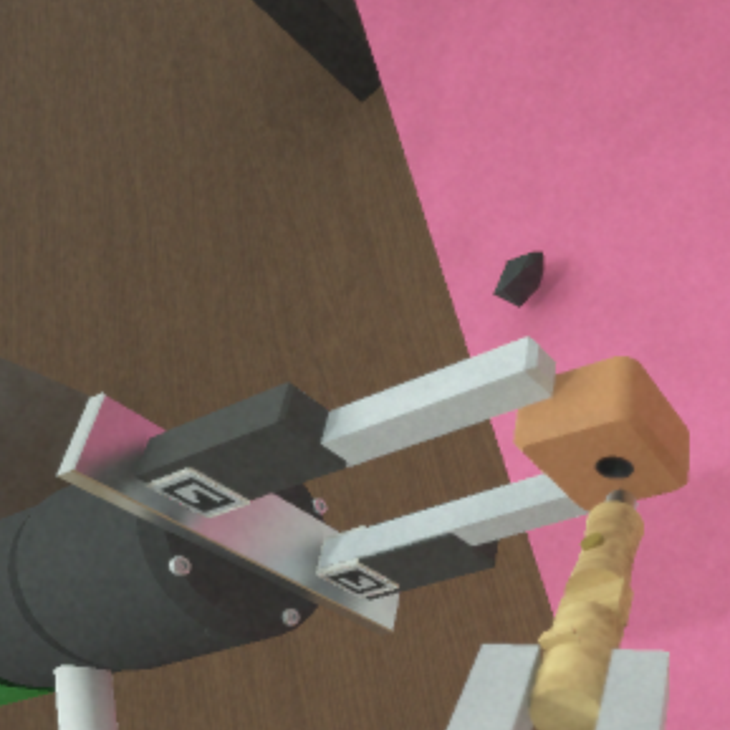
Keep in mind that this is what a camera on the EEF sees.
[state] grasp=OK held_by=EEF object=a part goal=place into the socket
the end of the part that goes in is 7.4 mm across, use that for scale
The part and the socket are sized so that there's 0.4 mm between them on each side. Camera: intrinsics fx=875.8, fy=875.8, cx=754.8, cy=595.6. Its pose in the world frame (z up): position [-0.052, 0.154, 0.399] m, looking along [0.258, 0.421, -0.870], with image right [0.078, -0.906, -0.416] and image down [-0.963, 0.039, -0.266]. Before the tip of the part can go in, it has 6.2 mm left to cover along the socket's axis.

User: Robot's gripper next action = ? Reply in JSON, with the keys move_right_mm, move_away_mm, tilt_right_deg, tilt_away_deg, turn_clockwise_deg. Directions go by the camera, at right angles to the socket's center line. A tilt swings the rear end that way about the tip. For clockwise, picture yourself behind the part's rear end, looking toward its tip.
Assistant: {"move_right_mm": -2.1, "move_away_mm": -4.8, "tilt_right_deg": 6, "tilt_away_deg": 27, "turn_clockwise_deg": 0}

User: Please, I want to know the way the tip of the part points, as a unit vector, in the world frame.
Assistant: [0.76, 0.32, -0.56]

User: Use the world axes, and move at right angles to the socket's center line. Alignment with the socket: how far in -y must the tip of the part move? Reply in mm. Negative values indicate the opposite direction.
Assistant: 0.9

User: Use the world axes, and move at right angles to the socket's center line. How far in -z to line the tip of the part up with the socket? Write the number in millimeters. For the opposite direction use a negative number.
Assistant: -5.1

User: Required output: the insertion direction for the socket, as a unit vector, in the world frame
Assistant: [0.97, 0.18, -0.16]

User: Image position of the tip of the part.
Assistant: [621, 502]

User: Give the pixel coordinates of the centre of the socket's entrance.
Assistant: [614, 468]

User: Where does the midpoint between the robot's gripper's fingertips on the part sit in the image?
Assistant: [579, 662]

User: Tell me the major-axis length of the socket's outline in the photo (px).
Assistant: 36 px

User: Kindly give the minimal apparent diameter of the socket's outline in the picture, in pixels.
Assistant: 21 px

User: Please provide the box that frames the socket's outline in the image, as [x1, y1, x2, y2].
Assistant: [596, 457, 632, 478]

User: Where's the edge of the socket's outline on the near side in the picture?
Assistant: [615, 457]

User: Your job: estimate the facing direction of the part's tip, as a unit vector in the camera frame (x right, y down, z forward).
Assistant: [0.00, -0.57, 0.82]

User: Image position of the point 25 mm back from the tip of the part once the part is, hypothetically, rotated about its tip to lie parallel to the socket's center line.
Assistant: [615, 598]

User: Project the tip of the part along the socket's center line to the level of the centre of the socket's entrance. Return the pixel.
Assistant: [623, 480]

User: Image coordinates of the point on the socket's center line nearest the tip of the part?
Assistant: [613, 490]

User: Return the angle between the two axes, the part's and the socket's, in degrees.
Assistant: 28.0°
